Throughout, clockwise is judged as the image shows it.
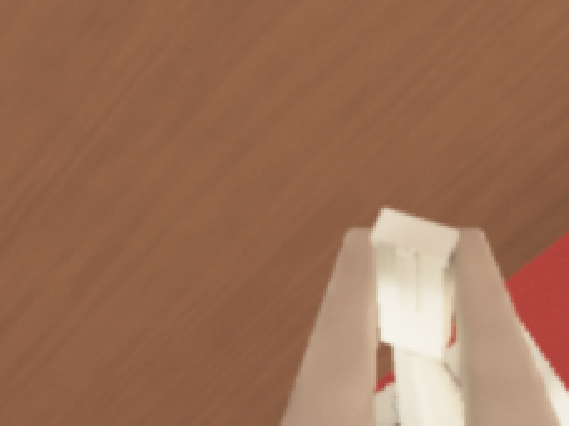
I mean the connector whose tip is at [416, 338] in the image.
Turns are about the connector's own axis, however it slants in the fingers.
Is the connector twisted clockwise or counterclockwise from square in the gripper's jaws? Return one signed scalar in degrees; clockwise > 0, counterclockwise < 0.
+20

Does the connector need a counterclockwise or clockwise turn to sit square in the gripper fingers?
counterclockwise
